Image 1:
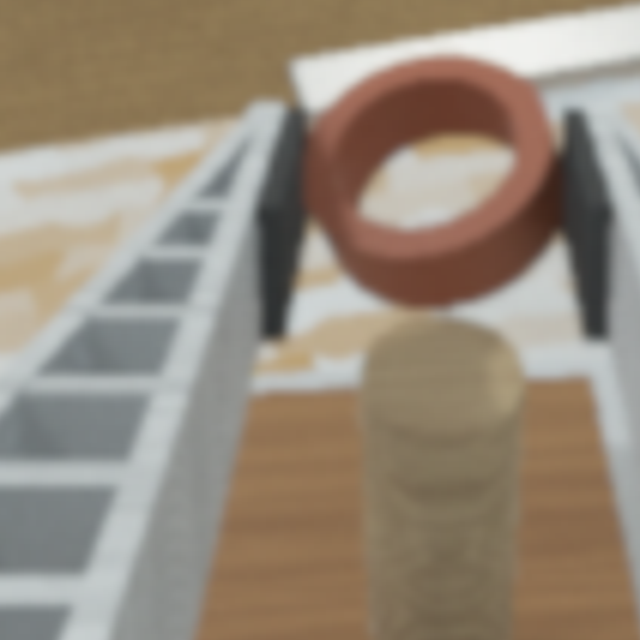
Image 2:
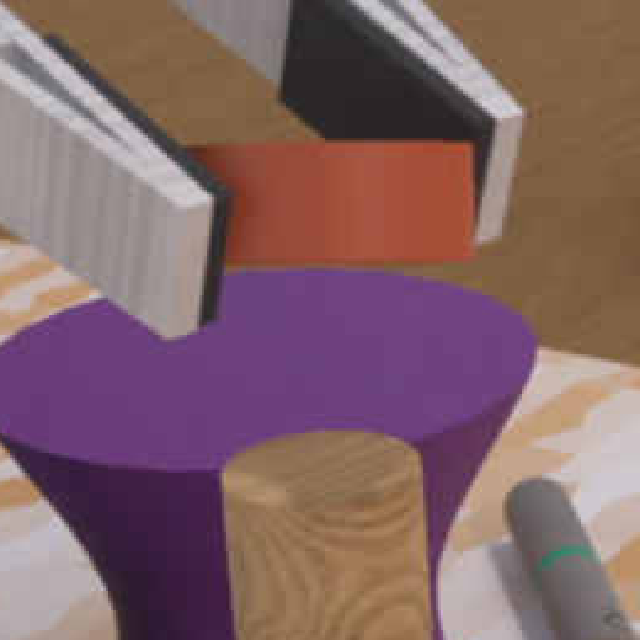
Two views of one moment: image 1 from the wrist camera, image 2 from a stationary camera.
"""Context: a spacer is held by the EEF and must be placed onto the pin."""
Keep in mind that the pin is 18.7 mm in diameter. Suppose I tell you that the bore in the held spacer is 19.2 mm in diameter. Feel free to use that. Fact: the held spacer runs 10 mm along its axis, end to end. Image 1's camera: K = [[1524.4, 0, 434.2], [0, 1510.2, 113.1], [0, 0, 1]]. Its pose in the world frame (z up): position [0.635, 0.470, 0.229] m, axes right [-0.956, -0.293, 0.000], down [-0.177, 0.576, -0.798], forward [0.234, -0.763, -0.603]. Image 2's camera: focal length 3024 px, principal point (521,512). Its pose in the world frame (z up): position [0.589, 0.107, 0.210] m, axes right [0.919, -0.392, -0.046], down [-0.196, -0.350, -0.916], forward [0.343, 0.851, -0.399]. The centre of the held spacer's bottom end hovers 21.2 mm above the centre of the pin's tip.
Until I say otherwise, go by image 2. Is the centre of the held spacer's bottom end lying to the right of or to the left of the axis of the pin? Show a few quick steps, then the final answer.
Leading end at (327,263), pin at (321,468)
Gap along the axis ≈ 21.2 mm
Pushed straight on, it lands at (343,481)
Its miss has a component of 21.8 px to the right
Scale that way ≈ 10.79 px/mm
Offset = 21.8 / 10.79 = 2.0 mm
Final answer: right

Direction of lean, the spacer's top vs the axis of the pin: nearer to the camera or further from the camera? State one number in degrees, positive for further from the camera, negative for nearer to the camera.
18

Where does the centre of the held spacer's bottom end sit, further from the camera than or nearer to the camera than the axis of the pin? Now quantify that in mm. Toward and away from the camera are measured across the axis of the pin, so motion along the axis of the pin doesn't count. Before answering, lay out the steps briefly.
Image 2: leading end at (327,263), pin at (321,468)
Image 1: leading end at (446,207), pin at (441,373)
Let g be the gap along the axis, d the offset away from image 2's camera, and s the offset to the right in image 2
s ≈ 2.0 mm
In image 2 it looks 18.2 mm out along the axis: 0.92 g + 0.38 d = 18.2
In image 1 it looks 17.5 mm out along the axis: 0.68 g - 0.6 d + 0.42 s = 17.5
Solving: g = 21.3 mm, d = -3.6 mm
Final answer: nearer, 3.6 mm

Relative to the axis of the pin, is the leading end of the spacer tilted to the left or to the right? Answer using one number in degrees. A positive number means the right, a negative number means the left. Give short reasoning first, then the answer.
Leading end at (327,263)
10 mm back along its center line: (325,150)
If it were straight, that would be at (319,155)
The difference has a component of 6.5 px to the right
At about 11.29 px/mm, that's 6.5 / 11.29 = 0.6 mm
Its top leans asin(0.6 / 10) = 3° that way, so its leading end points to the left
Final answer: -3
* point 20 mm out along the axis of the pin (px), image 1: (442,241)
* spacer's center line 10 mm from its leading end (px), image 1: (424,151)
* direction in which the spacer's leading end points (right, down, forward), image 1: [0.22, 0.63, 0.75]
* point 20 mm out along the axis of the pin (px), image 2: (305,264)
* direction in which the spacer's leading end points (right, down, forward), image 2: [0.01, 1.00, 0.09]
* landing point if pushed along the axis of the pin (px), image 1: (445,347)

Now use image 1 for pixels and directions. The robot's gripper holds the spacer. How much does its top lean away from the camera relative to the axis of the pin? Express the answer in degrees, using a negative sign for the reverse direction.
-13

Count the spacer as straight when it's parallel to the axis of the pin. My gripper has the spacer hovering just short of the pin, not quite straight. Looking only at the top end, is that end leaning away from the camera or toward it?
Toward the camera.
